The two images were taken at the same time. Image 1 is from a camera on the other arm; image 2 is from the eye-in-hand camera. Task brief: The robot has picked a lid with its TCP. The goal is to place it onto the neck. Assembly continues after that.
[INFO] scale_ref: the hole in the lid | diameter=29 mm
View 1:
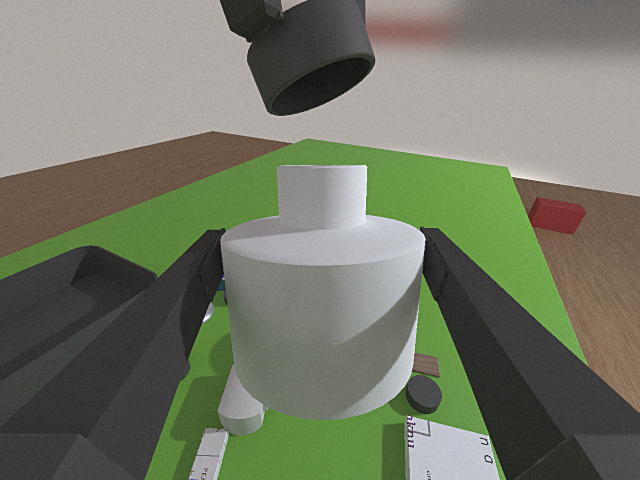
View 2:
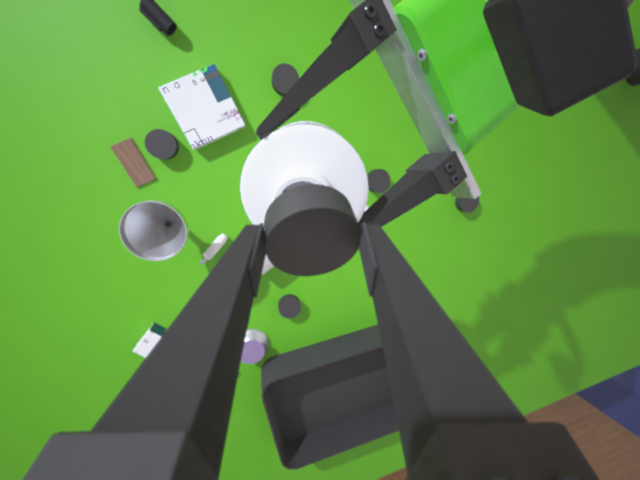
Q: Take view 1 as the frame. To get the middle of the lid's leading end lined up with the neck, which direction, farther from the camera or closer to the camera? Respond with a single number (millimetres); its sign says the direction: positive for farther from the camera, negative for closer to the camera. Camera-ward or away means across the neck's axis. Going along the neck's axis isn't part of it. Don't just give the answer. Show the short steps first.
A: View 1: leading end at (320, 89), neck at (321, 165)
View 2: leading end at (309, 221), neck at (303, 207)
Let g be the gap along the axis, d the offset away from view 1's camera, and s the offset to the right in view 1
s ≈ -0.3 mm
In view 1 it looks 20.4 mm out along the axis: 1.0 g + 0.01 d = 20.4
In view 2 it looks 2.4 mm across the axis (right is positive): -0.74 d - 0.67 s = 2.4
Solving: g = 20.4 mm, d = -3.0 mm
Final answer: 3.0

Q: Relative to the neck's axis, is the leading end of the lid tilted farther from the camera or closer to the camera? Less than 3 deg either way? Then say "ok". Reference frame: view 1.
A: Closer

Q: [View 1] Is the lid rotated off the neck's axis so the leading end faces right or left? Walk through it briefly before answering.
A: Leading end at (320, 89)
10 mm back along its center line: (306, 52)
If it were straight, that would be at (320, 48)
The difference has a component of 13.3 px left
At about 3.7 px/mm, that's 13.3 / 3.7 = 3.6 mm
Its back end leans asin(3.6 / 10) = 21° that way, so its leading end points right
Final answer: Right
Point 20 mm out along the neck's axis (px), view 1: (321, 93)
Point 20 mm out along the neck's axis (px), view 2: (302, 224)
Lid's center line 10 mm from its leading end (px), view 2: (313, 240)
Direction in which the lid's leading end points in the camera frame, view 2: [-0.17, -0.70, 0.69]
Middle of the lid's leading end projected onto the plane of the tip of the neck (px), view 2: (309, 203)
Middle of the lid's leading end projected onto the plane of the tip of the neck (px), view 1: (321, 165)

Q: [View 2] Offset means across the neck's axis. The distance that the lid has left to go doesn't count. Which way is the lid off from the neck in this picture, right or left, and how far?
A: Right, 2.5 mm
